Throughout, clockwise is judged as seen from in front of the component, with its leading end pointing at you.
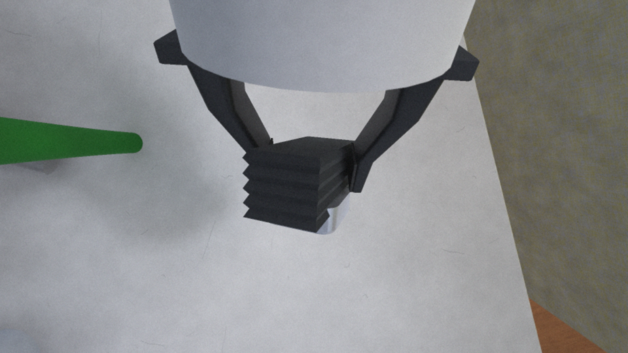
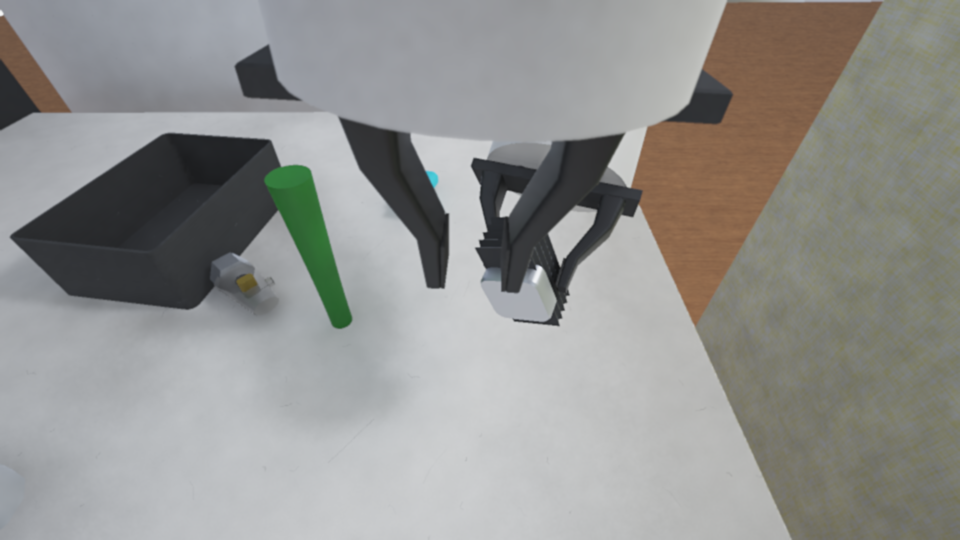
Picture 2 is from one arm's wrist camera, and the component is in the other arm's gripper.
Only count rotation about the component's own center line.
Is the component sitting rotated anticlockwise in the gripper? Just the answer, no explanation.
Yes
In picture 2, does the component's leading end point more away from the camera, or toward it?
Toward
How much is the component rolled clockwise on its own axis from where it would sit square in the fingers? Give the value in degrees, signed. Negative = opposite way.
-20.0
